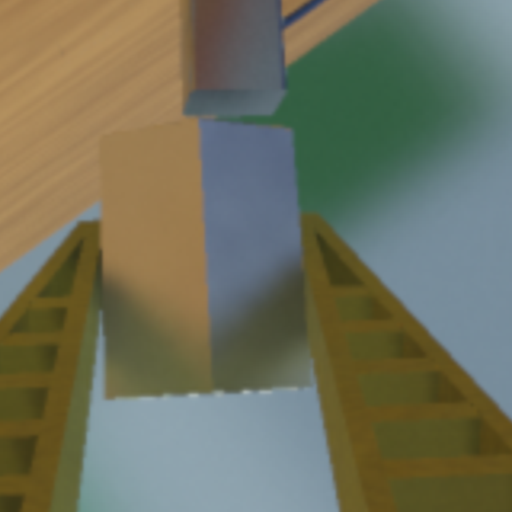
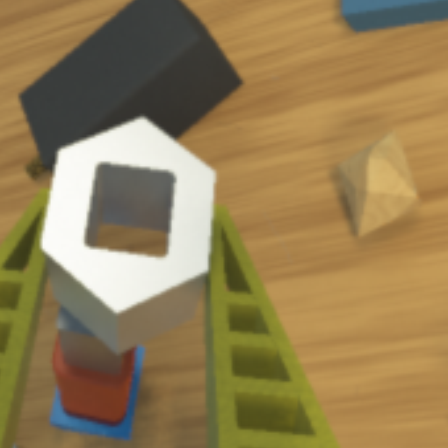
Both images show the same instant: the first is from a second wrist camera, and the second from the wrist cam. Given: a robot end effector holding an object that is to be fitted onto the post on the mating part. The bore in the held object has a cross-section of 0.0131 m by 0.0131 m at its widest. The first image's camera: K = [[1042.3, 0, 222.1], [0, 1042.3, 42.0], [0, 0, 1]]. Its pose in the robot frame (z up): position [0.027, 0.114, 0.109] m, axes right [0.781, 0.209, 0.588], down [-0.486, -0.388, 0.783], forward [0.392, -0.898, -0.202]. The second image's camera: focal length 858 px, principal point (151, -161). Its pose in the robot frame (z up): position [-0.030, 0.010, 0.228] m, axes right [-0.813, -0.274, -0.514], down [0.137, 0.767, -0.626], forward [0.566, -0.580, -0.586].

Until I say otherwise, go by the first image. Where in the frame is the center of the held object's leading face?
(194, 144)
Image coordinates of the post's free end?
(233, 103)
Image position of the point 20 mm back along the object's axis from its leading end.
(201, 293)
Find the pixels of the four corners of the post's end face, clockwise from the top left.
(190, 89), (288, 89), (272, 115), (181, 116)
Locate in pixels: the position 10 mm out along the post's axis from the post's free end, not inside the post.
(236, 177)
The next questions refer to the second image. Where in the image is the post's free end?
(97, 296)
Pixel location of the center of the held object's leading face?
(129, 264)
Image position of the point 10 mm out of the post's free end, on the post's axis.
(97, 283)
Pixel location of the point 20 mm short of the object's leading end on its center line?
(130, 232)
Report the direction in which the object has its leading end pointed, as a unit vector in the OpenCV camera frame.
[-0.03, 0.65, 0.76]
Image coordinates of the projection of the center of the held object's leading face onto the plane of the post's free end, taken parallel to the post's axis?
(128, 270)
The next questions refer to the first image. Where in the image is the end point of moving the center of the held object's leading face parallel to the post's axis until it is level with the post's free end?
(193, 114)
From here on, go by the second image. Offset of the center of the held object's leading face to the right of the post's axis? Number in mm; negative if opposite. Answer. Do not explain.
+6
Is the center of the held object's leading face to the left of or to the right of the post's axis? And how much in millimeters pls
right, 6 mm
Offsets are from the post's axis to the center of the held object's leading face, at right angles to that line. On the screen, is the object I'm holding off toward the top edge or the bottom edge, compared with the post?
top
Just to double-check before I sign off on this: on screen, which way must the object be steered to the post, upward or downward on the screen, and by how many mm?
Downward, 4 mm
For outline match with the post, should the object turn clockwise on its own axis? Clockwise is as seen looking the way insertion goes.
yes
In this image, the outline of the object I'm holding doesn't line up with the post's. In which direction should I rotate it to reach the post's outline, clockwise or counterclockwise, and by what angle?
Clockwise, 3.4°.
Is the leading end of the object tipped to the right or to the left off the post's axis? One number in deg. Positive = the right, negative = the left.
+1.1
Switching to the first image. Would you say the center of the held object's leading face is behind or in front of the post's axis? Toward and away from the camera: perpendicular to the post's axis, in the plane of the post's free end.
behind
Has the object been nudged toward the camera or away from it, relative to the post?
Away from it
